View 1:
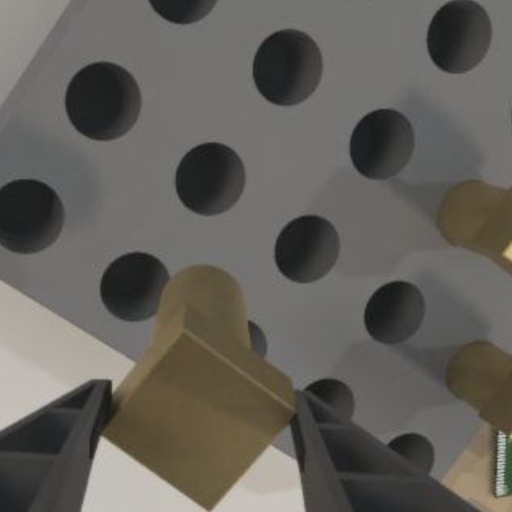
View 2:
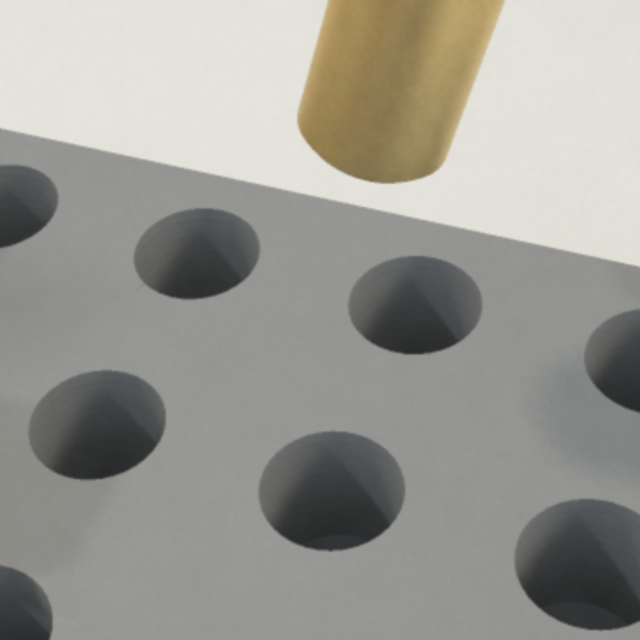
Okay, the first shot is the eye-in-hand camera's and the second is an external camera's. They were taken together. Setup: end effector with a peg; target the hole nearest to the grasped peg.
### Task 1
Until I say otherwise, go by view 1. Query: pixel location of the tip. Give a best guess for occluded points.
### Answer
(202, 304)
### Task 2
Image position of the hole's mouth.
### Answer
(135, 287)
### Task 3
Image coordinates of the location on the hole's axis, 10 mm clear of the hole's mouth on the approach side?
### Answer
(142, 295)
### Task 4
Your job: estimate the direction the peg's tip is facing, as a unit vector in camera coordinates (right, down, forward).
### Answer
[0.08, -0.27, 0.96]
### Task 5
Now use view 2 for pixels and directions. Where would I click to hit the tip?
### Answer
(369, 141)
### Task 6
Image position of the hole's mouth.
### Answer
(414, 303)
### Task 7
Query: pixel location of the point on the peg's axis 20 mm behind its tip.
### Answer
(405, 31)
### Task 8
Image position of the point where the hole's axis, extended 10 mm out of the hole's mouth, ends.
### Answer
(414, 265)
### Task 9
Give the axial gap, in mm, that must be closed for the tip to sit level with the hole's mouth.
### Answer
47 mm
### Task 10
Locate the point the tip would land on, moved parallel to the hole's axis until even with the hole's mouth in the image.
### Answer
(376, 344)
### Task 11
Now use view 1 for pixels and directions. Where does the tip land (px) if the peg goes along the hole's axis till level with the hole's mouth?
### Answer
(163, 265)
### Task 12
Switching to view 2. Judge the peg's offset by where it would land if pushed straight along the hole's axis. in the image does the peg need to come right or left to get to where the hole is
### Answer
right
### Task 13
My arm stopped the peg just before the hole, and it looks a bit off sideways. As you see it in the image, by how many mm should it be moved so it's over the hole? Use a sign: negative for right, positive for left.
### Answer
-7 mm
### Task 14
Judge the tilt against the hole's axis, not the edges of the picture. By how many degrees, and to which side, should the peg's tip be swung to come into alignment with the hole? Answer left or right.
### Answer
16 degrees, right
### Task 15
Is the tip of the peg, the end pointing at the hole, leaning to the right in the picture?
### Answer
No
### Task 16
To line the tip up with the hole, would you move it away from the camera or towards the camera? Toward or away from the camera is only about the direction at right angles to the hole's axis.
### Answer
away
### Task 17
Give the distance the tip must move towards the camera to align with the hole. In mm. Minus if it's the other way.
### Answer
-9
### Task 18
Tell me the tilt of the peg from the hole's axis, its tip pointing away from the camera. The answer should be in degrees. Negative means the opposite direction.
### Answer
-5
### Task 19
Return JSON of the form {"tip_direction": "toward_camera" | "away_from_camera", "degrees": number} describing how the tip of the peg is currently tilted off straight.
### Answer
{"tip_direction": "toward_camera", "degrees": 5}
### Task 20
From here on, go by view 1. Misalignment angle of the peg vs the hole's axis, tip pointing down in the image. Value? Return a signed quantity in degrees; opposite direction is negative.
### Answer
0
